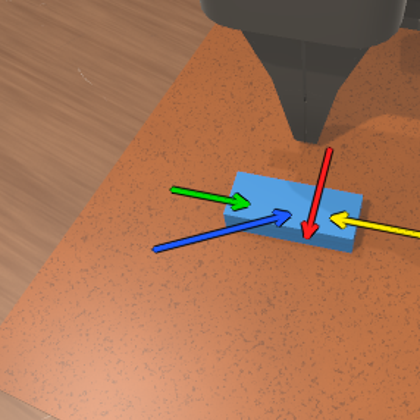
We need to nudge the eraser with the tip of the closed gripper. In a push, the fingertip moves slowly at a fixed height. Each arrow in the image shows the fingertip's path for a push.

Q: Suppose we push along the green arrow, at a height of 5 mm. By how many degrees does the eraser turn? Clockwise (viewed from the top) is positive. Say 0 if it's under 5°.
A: 0
